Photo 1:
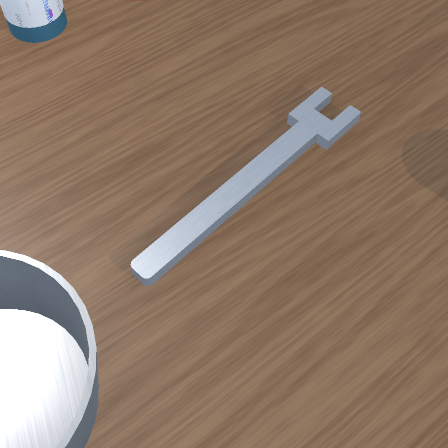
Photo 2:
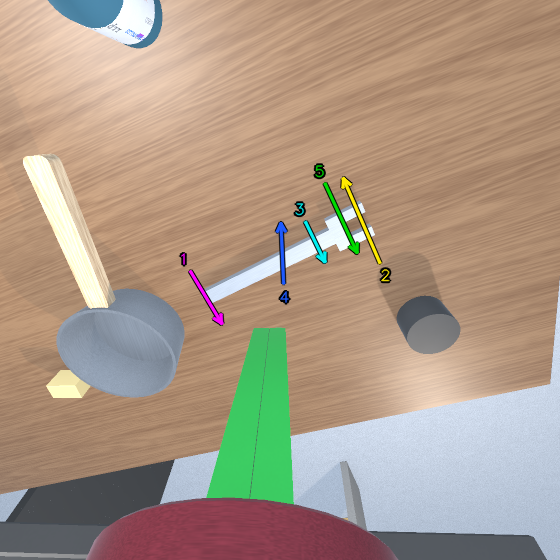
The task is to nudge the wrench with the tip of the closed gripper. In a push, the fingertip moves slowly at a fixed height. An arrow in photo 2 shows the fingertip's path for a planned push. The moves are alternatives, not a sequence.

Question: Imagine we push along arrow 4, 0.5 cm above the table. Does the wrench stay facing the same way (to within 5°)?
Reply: No

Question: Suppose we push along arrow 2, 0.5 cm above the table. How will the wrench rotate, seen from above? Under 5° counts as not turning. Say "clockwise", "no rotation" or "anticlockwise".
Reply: anticlockwise

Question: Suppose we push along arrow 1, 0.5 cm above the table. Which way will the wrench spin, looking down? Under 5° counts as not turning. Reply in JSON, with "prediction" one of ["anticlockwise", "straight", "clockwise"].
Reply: {"prediction": "anticlockwise"}
